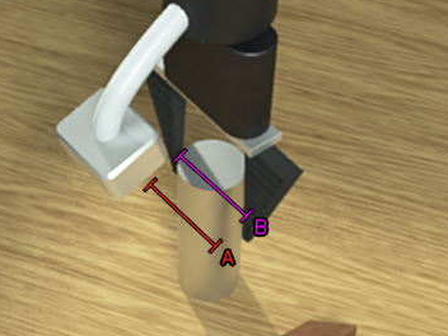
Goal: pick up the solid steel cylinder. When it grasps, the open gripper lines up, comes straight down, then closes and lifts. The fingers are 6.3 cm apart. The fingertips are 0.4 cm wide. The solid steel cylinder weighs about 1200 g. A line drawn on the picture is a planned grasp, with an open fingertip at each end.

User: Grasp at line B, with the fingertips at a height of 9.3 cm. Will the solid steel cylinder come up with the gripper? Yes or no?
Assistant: Yes
